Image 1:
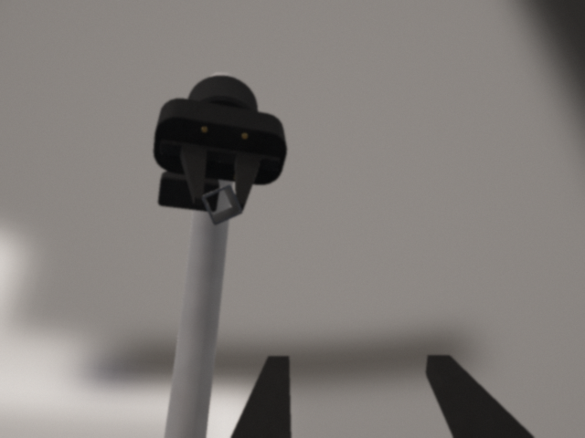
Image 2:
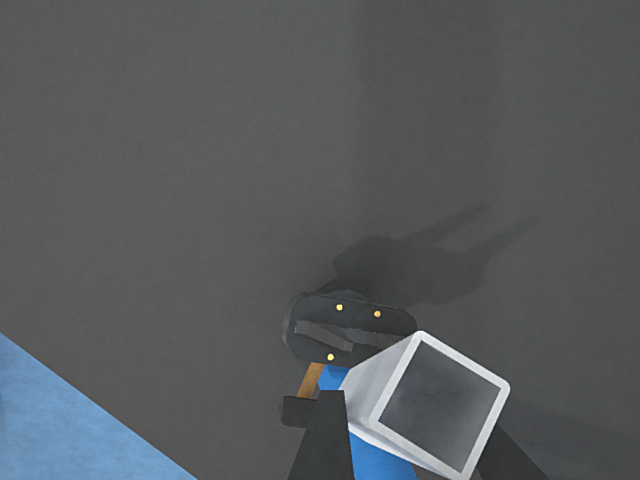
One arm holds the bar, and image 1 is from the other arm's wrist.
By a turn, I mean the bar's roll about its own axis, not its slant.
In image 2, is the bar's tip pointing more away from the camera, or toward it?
away

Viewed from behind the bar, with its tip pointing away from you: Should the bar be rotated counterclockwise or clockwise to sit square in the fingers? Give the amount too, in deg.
counterclockwise, 32 degrees

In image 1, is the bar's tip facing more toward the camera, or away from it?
toward
